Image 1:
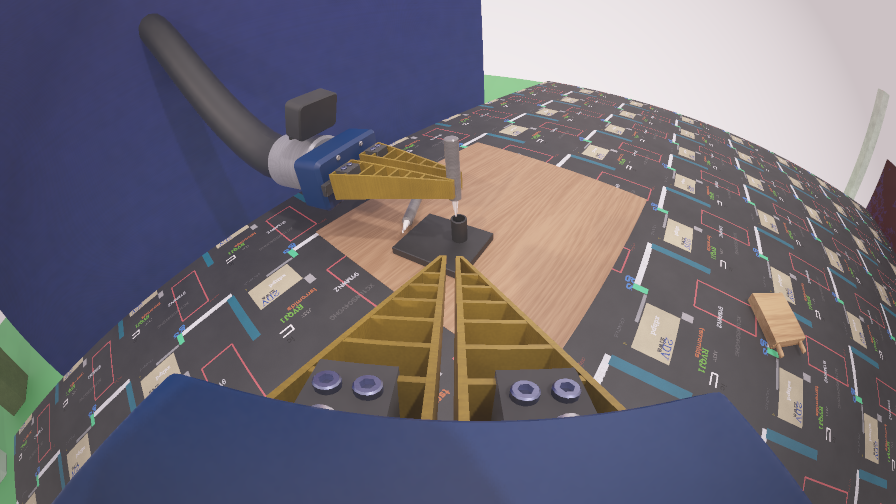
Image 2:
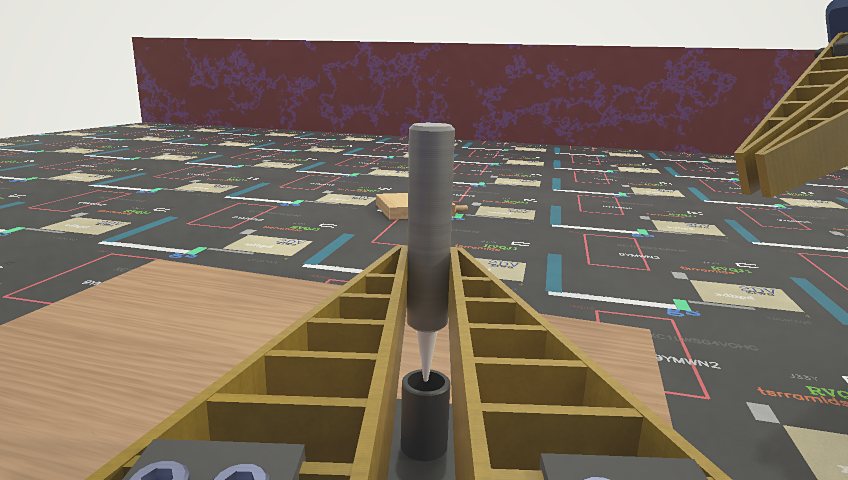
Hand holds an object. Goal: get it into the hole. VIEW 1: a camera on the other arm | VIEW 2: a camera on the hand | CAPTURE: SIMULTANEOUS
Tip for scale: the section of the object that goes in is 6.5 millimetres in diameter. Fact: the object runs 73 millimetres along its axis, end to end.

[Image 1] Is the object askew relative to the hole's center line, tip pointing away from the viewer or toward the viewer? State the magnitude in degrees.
1 degree toward
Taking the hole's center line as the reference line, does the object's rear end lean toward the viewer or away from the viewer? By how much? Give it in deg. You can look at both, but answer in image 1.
1 degree away
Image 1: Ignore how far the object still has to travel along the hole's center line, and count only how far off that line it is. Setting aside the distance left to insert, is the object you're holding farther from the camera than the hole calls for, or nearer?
Farther
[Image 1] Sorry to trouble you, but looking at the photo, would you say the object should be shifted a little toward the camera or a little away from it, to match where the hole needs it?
toward
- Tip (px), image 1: [456, 216]
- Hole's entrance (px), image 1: [458, 218]
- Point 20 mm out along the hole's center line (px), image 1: [457, 199]
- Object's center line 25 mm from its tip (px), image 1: [454, 191]
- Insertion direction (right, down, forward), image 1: [0.06, 0.75, 0.66]
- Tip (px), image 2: [425, 380]
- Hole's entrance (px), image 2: [426, 380]
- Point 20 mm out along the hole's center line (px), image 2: [428, 319]
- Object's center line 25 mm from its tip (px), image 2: [427, 301]
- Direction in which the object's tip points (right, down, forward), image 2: [-0.02, 0.95, 0.30]
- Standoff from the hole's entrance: 1.8 mm
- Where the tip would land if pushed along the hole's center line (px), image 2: [425, 385]
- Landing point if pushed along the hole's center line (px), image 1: [456, 217]
